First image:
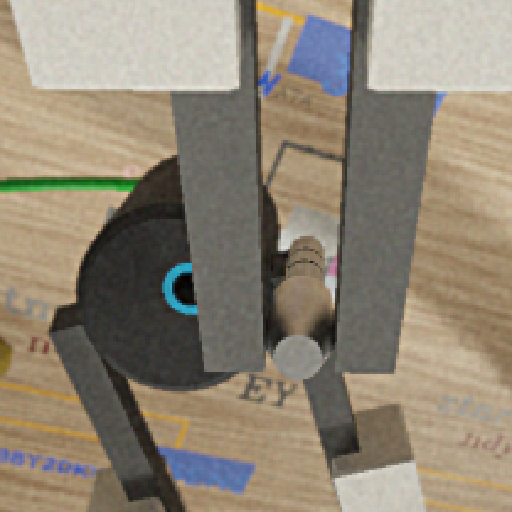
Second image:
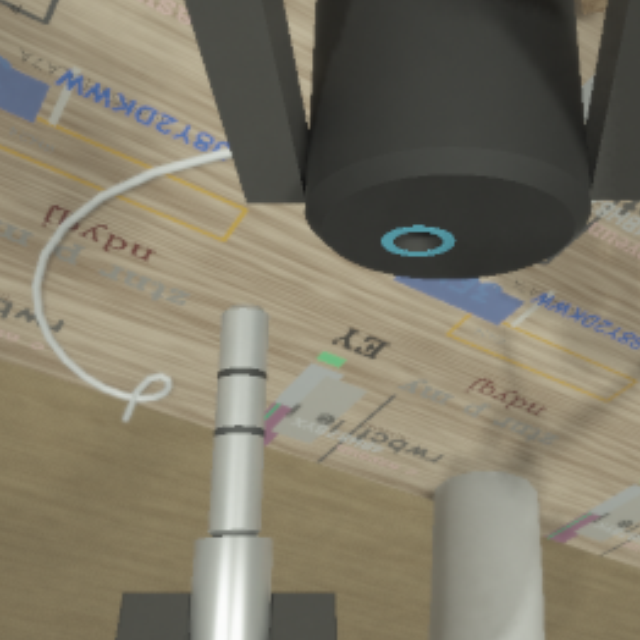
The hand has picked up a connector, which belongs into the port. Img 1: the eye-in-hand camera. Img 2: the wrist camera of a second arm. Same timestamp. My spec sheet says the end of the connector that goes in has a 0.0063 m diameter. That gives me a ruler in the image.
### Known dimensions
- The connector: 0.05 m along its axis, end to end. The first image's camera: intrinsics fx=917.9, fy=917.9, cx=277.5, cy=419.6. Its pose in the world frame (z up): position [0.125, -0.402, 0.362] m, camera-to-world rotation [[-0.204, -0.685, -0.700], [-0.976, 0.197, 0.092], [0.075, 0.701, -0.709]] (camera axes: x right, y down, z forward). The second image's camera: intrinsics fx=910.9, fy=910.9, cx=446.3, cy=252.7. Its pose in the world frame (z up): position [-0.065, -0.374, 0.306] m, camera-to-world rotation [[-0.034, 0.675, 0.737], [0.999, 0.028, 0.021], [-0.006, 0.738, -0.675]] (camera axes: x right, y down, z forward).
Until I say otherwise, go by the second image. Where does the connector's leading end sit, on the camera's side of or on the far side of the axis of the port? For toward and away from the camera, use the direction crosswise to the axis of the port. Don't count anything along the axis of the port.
far side

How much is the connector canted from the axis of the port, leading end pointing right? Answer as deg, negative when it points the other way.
-1.3
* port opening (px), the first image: (189, 289)
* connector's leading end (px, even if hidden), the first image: (306, 252)
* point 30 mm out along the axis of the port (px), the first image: (168, 348)
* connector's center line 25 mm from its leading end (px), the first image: (303, 296)
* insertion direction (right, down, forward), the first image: [0.03, -0.44, 0.90]
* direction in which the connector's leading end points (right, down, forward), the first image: [0.05, -0.43, 0.90]
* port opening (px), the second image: (418, 241)
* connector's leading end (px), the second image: (245, 309)
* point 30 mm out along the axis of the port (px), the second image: (418, 465)
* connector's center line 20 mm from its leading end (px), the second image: (238, 458)
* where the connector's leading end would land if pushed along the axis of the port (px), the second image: (250, 254)
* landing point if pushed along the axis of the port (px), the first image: (306, 240)
